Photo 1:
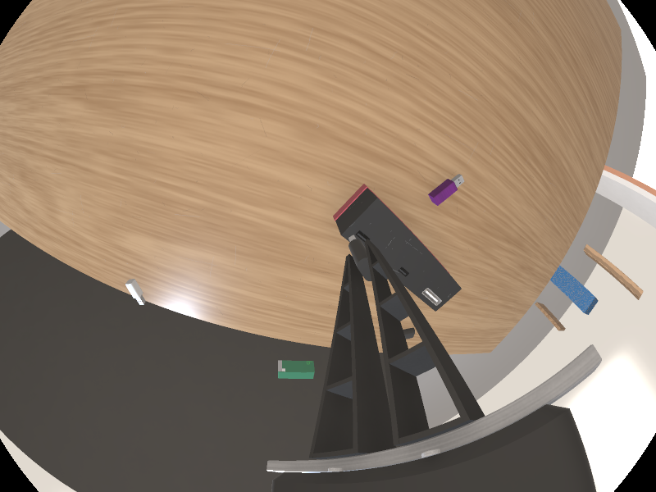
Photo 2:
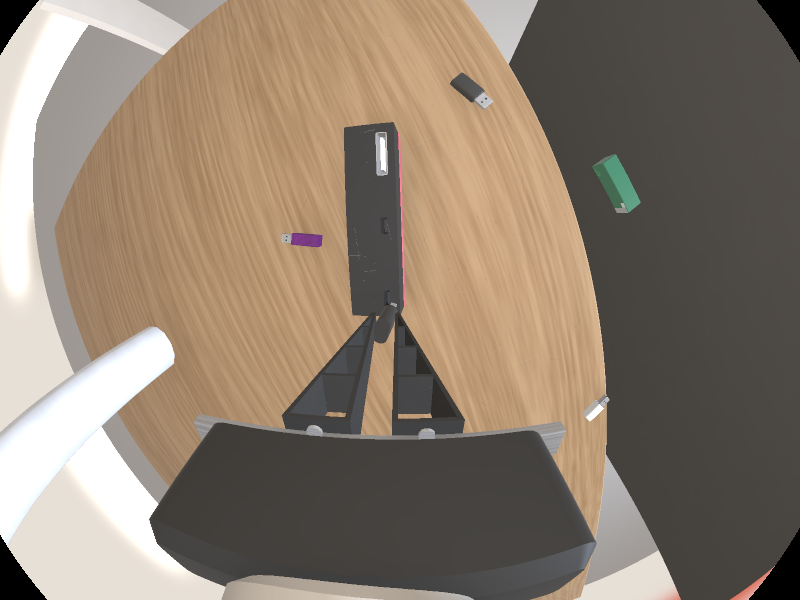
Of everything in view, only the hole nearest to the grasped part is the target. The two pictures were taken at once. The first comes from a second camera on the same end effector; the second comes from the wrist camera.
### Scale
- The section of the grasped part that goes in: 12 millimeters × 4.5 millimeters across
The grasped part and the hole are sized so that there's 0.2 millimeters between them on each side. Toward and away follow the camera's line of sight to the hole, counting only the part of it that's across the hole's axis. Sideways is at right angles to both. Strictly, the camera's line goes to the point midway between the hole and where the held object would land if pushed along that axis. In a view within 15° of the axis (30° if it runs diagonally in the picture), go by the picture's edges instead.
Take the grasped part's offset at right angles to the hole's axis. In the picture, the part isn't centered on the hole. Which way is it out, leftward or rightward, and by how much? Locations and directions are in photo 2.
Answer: Rightward, 8.0 mm

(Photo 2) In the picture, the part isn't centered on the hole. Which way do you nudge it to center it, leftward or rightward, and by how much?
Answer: Leftward, 8.0 mm

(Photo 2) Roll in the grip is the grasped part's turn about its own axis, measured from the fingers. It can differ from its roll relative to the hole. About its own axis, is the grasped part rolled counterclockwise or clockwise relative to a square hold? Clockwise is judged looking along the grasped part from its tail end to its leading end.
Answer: clockwise

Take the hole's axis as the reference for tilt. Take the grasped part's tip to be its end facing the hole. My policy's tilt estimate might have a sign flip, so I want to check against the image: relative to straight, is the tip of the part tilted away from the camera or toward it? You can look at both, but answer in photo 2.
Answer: The tip is tilted toward the camera.

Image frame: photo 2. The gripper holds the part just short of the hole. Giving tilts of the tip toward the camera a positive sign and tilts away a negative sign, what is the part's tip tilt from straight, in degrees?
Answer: +4.2°

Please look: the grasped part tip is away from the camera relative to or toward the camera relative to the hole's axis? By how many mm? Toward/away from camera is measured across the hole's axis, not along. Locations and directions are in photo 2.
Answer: away, 3.4 mm

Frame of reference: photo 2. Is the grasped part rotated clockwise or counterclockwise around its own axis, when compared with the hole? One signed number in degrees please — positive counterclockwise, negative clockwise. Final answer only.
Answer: -16.2

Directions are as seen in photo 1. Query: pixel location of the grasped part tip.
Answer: (354, 242)

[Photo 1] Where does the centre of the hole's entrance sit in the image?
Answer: (362, 236)

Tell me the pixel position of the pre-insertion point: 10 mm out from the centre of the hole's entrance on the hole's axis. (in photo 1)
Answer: (366, 243)

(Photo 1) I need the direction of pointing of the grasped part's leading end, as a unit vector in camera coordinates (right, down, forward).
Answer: [-0.10, -0.42, 0.90]

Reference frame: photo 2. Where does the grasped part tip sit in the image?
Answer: (392, 310)

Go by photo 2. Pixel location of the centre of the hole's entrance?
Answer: (387, 298)

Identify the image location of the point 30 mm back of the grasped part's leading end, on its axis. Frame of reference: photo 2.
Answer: (384, 326)

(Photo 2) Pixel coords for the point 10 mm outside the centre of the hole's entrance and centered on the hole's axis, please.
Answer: (384, 301)

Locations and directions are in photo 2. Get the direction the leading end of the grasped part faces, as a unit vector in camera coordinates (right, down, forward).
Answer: [0.16, -0.30, 0.94]

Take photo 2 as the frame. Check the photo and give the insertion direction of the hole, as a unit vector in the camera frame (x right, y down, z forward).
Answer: [0.12, -0.24, 0.96]

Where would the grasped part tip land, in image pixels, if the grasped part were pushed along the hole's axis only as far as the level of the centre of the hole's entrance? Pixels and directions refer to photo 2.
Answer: (394, 306)

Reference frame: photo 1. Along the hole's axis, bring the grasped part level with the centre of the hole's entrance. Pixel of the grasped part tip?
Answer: (352, 236)

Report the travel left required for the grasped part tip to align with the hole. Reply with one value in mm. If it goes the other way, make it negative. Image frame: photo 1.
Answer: -7.3

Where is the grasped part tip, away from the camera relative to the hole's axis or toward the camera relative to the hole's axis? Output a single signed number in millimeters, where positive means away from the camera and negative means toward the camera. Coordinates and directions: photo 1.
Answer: -4.7
